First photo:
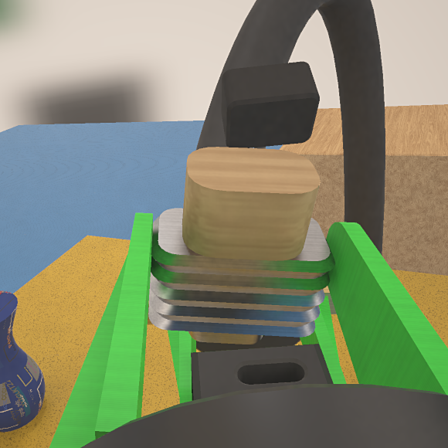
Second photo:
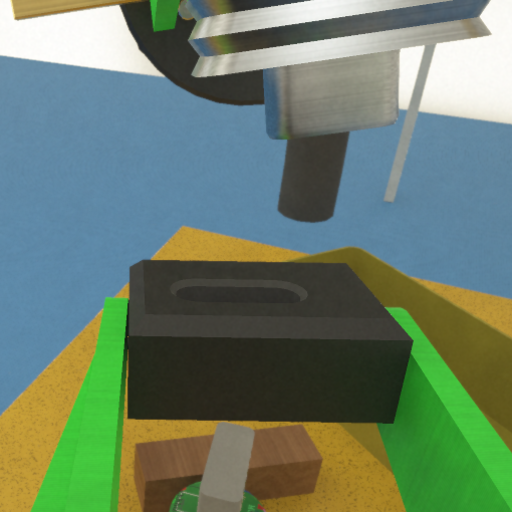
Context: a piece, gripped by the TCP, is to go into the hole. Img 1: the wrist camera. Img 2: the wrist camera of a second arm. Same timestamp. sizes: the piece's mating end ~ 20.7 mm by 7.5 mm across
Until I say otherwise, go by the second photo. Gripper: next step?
Tilt the piece's back end 9° right, pivoting on its tip. Move the piece 12 mm left and 11 mm closer to the camera. Then guide it straight in.

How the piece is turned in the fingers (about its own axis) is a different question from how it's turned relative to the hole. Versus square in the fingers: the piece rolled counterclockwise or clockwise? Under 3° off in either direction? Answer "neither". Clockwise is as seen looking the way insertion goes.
neither
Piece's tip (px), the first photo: [224, 333]
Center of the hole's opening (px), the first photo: [270, 371]
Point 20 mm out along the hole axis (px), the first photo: [270, 324]
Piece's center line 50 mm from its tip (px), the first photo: [250, 176]
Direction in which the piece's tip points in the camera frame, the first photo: [-0.02, 0.83, 0.56]
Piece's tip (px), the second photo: [331, 130]
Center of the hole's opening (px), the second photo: [238, 290]
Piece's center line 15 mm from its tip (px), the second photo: [329, 29]
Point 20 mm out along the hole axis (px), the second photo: [250, 171]
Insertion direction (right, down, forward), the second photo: [-0.02, 0.91, 0.42]
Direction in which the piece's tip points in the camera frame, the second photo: [0.14, 0.92, 0.36]
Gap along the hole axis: 25 mm
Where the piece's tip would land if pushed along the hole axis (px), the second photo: [309, 275]
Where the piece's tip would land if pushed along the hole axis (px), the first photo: [228, 393]

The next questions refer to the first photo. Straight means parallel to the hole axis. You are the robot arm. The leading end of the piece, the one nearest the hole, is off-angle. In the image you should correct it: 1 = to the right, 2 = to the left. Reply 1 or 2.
1
